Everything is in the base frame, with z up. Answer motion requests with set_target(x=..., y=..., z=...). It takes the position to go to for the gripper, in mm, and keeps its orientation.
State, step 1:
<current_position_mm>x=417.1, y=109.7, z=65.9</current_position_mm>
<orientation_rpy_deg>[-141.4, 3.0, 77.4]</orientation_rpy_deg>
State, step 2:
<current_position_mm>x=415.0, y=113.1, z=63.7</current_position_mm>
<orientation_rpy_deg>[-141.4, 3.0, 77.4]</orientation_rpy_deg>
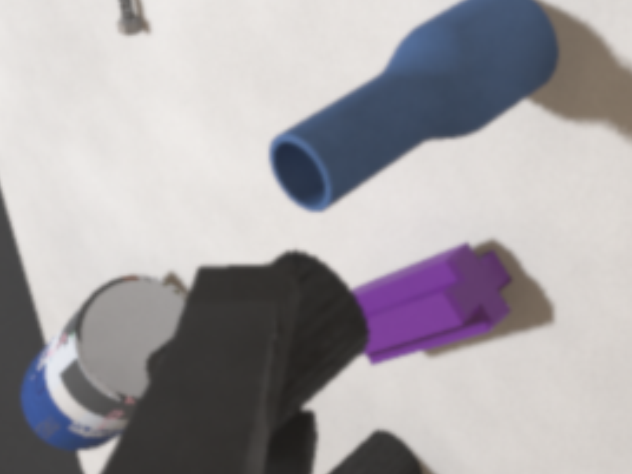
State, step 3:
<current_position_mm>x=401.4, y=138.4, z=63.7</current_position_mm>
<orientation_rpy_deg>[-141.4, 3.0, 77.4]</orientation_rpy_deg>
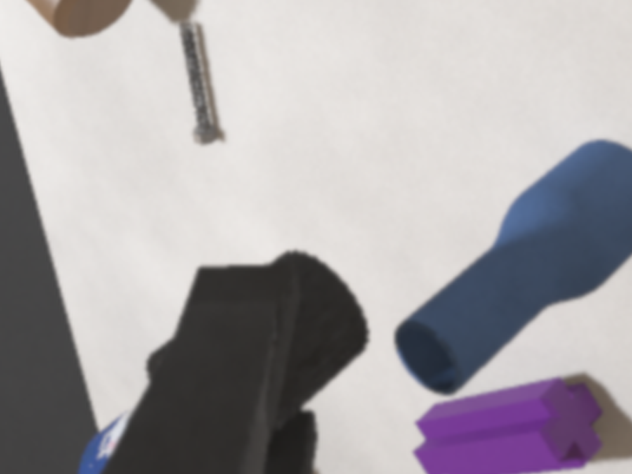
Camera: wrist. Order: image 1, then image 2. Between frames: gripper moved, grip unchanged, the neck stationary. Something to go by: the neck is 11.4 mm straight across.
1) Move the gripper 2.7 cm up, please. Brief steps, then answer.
Now at x=401.4, y=138.4, z=63.7
Move by x=0.0, y=0.0, z=27.0
x: 401.4 + 0.0 = 401.4
y: 138.4 + 0.0 = 138.4
z: 63.7 + 27.0 = 90.7
So: set_target(x=401.4, y=138.4, z=90.7)
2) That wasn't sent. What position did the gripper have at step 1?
x=417.1, y=109.7, z=65.9
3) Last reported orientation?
[-141.4, 3.0, 77.4]
